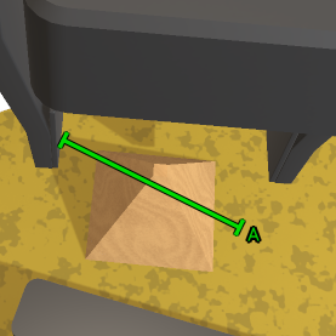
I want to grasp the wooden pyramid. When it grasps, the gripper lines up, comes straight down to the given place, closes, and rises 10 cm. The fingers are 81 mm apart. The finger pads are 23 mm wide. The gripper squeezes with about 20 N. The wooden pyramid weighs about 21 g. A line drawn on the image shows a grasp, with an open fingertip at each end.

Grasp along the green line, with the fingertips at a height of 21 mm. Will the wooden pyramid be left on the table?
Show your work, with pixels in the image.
Open fingertips: (63, 140) and (239, 227)
Way in: clear.
The fingers overlap it by 13 mm from their tips.
They meet a corner or a slope.
That's too steep for friction to hold.
Answer: Yes
